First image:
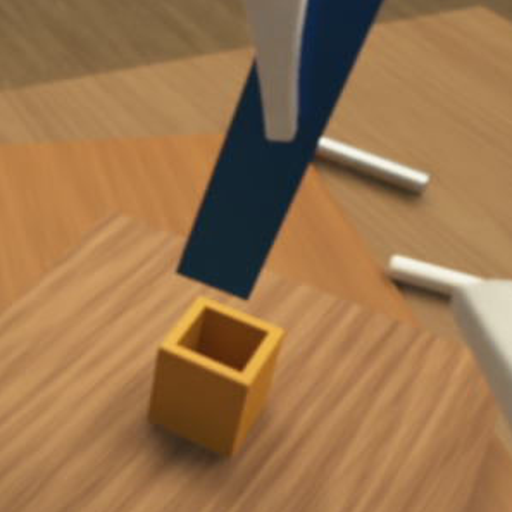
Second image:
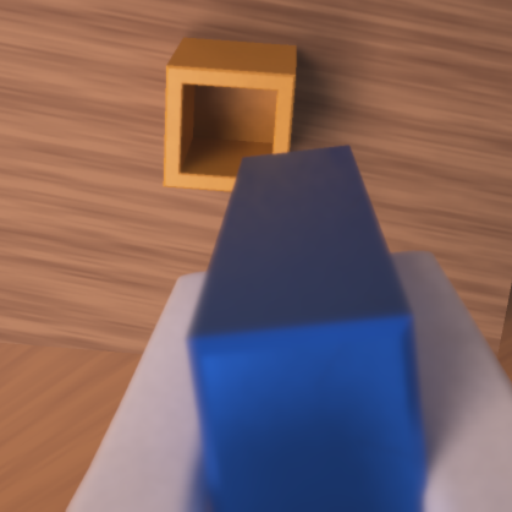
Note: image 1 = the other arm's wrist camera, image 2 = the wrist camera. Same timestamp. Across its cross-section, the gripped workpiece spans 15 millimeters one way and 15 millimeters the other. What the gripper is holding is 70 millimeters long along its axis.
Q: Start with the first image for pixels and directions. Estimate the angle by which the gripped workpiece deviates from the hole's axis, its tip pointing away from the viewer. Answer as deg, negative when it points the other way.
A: 2

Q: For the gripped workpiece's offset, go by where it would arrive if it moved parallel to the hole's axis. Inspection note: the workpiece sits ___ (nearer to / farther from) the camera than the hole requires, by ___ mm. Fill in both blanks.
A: Nearer to, 12.2 mm

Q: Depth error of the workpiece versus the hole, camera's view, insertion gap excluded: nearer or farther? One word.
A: nearer

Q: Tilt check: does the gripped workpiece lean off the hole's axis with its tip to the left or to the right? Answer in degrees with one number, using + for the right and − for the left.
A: -8

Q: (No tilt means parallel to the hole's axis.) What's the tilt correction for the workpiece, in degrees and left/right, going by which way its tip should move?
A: 8° right

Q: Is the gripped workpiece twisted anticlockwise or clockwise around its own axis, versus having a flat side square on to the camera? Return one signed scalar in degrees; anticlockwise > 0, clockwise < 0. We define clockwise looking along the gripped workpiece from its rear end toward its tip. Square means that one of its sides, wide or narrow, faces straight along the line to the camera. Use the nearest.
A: 1

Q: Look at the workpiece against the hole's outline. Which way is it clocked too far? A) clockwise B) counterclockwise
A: B
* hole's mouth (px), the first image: [222, 337]
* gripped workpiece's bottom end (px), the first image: [218, 267]
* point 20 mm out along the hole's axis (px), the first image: [237, 269]
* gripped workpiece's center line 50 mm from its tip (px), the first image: [306, 50]
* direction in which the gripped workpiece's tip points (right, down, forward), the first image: [-0.17, 0.72, 0.68]
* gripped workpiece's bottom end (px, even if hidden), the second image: [301, 201]
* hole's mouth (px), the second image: [227, 133]
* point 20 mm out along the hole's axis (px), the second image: [217, 172]
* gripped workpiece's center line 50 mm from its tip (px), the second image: [306, 328]
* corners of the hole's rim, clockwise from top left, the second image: [182, 84], [277, 91], [270, 180], [179, 173]
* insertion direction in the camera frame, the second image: [0.05, -0.38, 0.92]
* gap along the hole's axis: 28.8 mm
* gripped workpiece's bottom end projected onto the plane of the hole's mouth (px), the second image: [301, 140]
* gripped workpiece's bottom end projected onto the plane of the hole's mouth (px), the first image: [197, 370]
